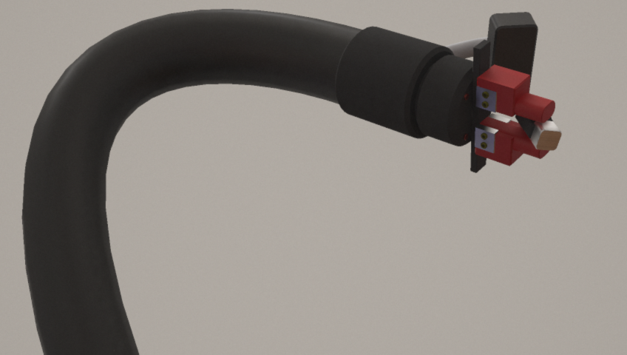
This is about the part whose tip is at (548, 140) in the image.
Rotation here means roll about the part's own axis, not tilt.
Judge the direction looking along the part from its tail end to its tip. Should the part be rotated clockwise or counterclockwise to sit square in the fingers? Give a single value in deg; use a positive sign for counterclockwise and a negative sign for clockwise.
-15
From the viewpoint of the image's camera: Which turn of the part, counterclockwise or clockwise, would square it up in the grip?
Counterclockwise
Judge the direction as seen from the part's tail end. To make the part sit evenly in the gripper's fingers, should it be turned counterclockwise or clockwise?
Clockwise
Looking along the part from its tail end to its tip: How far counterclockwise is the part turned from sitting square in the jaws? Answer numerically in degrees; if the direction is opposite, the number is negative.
15
